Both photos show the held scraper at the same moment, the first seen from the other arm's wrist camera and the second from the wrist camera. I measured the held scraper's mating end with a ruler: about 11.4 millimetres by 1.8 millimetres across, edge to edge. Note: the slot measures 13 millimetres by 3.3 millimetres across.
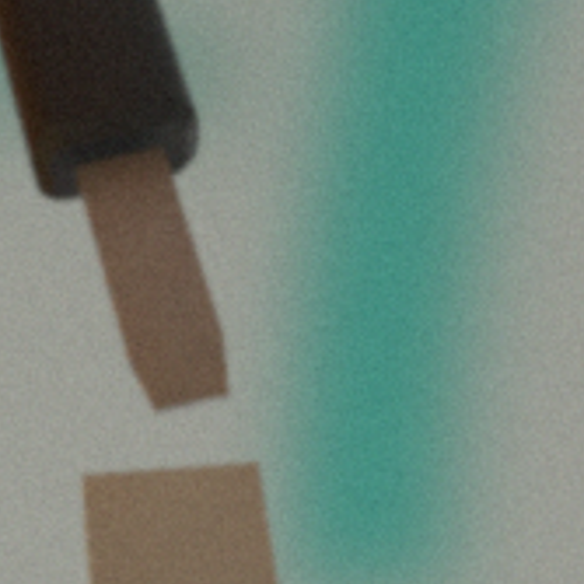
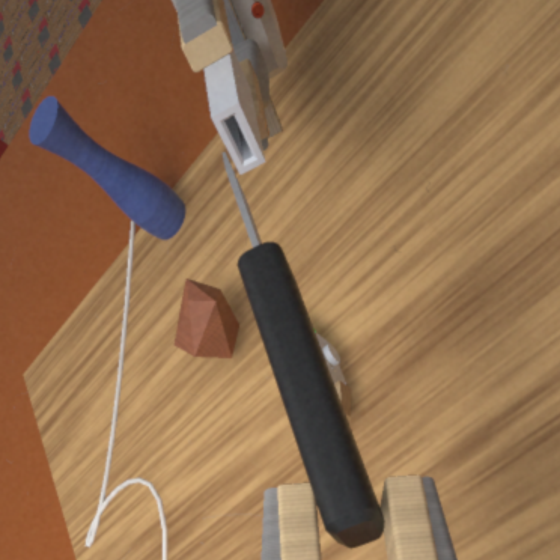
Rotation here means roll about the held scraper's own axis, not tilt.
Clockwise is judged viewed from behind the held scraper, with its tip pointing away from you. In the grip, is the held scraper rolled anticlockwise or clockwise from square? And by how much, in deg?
Anticlockwise, 15.1°
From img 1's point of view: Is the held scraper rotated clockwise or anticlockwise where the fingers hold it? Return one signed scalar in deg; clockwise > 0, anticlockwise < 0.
15.1
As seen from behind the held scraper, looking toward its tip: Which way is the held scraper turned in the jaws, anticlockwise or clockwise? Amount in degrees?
Anticlockwise, 15.1°
